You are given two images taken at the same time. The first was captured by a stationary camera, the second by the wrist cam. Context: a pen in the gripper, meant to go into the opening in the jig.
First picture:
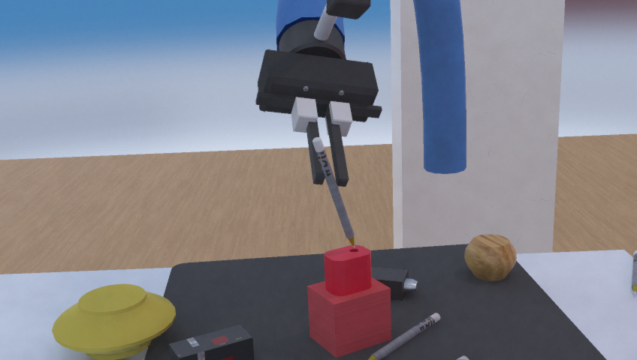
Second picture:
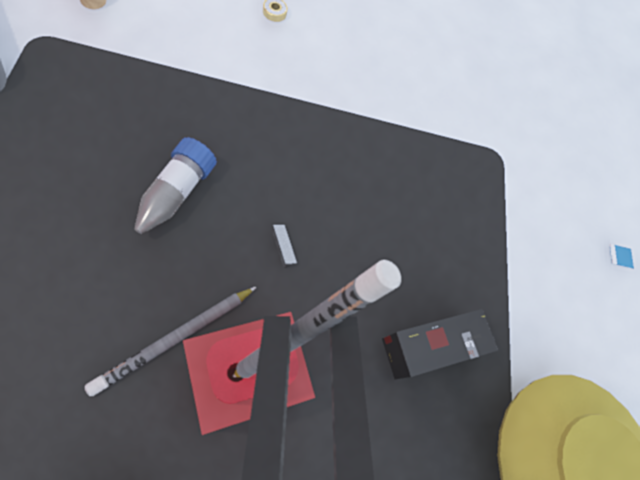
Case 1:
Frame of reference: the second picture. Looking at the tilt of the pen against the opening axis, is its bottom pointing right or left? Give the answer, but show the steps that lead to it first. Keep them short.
Bottom at (234, 376)
50 mm back along its center line: (282, 344)
If it were straight, that would be at (237, 365)
The difference has a component of 43.9 px right
At about 2.91 px/mm, that's 43.9 / 2.91 = 15.1 mm
Its top leans asin(15.1 / 50) = 18° that way, so its bottom points left
=> left
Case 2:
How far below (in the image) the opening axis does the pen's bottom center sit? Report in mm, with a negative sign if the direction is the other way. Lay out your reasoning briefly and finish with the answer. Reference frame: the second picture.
Bottom at (234, 376), opening at (236, 372)
Gap along the axis ≈ 1.4 mm
Pushed straight in, it lands at (234, 376)
Its miss has a component of 4.1 px toward the bottom of the picture
Scale that way ≈ 2.35 px/mm
Offset = 4.1 / 2.35 = 1.7 mm
=> 1.7
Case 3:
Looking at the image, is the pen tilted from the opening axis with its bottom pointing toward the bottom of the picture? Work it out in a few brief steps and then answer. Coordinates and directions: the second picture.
Bottom at (234, 376)
50 mm back along its center line: (282, 344)
If it were straight, that would be at (237, 365)
The difference has a component of 23.1 px toward the top of the picture
At about 2.97 px/mm, that's 23.1 / 2.97 = 7.8 mm
Its top leans asin(7.8 / 50) = 9° that way, so its bottom points toward the bottom of the picture
=> yes
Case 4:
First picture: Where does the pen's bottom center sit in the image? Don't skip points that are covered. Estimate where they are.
(354, 248)
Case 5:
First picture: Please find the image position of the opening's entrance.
(354, 250)
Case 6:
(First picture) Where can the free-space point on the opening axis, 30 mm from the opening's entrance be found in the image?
(353, 218)
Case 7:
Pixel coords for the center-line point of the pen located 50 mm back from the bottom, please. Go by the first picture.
(338, 202)
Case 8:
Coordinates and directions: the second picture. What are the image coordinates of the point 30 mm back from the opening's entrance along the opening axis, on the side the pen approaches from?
(238, 366)
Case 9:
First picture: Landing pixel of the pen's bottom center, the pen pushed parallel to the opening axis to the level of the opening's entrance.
(354, 249)
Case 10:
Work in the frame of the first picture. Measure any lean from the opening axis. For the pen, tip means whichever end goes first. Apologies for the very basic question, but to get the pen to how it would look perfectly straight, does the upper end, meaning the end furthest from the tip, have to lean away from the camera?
Yes
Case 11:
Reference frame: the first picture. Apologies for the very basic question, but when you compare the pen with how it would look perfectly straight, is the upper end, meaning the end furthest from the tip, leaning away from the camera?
No
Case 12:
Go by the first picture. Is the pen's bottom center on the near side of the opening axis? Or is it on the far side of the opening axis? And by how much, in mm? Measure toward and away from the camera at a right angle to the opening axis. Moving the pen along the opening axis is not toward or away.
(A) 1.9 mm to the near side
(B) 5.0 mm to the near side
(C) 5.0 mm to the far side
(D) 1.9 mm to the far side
D
